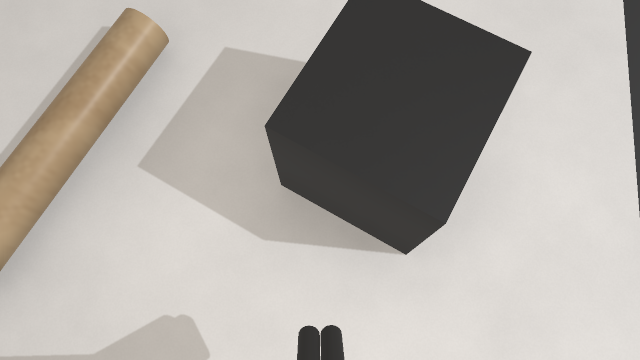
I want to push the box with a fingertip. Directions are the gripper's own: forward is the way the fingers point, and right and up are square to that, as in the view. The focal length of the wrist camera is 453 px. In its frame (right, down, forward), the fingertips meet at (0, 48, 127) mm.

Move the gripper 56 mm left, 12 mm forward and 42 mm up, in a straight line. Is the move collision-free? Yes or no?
Yes

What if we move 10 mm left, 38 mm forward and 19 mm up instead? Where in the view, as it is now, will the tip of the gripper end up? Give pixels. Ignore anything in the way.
(290, 236)

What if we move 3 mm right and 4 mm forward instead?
(330, 342)
